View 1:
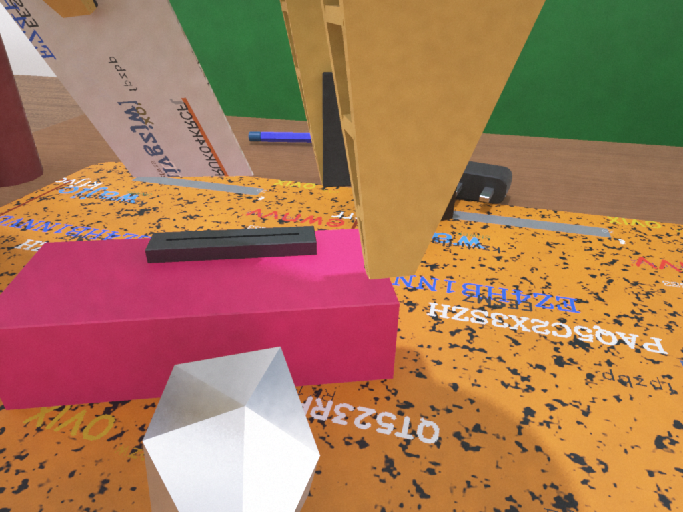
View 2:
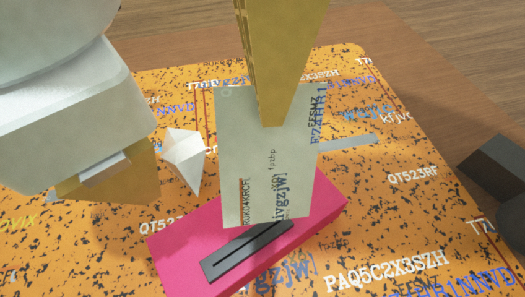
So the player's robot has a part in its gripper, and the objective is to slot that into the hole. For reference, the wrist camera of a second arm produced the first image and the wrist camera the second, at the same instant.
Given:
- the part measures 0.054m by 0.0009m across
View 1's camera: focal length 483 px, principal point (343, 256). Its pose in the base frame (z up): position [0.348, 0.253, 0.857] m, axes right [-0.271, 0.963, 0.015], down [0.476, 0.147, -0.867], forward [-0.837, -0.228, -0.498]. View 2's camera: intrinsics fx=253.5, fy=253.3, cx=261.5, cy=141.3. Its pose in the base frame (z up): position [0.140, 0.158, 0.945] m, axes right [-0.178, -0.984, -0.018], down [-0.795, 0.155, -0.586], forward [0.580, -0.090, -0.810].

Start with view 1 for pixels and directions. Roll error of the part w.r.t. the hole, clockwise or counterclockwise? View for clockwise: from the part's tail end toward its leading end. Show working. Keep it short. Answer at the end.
Across its leading end, its midline runs from (136, 176) to (250, 175)
Matched to the hole, that would run from (130, 193) to (253, 158)
So it's rolled about 21° clockwise
Answer: Clockwise

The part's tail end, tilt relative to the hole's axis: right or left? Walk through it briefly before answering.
Leading end at (191, 176)
50 mm back along its center line: (118, 60)
If it were straight, that would be at (170, 36)
The difference has a component of 51.9 px left
At about 3.25 px/mm, that's 51.9 / 3.25 = 16.0 mm
Its tail end leans asin(16.0 / 50) = 19° that way, so its leading end points right
Answer: Left

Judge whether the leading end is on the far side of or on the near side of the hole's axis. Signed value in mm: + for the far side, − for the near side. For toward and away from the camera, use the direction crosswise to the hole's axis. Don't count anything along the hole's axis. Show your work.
View 1: leading end at (191, 176), hole at (233, 236)
View 2: leading end at (267, 221), hole at (248, 242)
Let g be the gap along the axis, d the offset away from view 1's camera, and s the offset to the right in view 1
s ≈ -13.4 mm
In view 1 it looks 25.3 mm out along the axis: 0.89 g + 0.45 d + 0.02 s = 25.3
In view 2 it looks 8.3 mm out along the axis: 0.26 g - 0.87 d - 0.43 s = 8.3
Solving: g = 26.2 mm, d = 4.9 mm
Answer: 4.9

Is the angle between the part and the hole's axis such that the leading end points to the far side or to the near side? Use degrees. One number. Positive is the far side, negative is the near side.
19

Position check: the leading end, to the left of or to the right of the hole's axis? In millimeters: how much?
13.4 mm left

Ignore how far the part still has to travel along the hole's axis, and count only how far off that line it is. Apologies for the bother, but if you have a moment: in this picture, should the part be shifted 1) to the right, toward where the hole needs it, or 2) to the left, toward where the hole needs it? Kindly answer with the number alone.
1

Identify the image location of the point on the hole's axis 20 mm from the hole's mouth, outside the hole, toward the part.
(228, 192)

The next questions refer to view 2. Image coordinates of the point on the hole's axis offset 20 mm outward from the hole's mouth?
(246, 233)

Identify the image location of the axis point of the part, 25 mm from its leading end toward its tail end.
(268, 189)

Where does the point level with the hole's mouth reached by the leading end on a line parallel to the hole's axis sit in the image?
(267, 234)

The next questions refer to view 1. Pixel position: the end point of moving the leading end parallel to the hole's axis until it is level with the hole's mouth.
(200, 235)

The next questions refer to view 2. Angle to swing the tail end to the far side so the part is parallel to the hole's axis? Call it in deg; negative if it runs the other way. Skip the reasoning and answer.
-26

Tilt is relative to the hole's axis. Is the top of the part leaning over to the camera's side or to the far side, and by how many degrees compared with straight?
To the far side, 26 degrees.

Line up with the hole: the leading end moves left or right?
Left

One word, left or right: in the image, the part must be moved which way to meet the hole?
left

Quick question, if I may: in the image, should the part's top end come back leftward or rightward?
It should come back 5° leftward.

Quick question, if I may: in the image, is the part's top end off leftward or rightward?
It is off 5° rightward.
